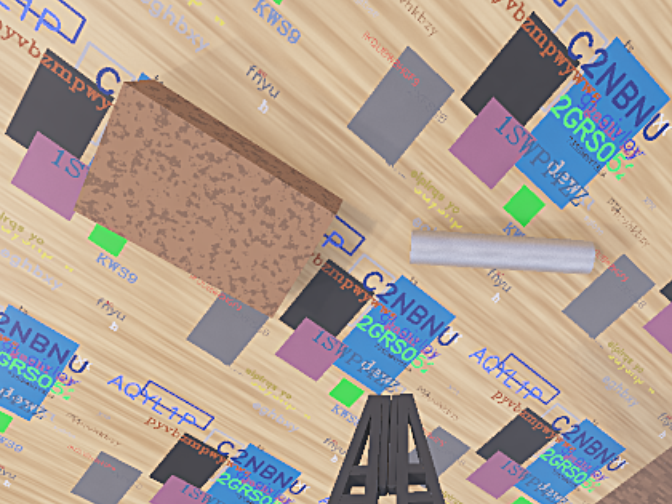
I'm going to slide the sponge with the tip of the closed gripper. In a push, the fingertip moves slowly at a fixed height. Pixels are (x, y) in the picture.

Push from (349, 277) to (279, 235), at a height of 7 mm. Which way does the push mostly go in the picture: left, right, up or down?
left

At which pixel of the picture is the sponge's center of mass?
(216, 204)

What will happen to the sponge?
It slides along with almost no turn.
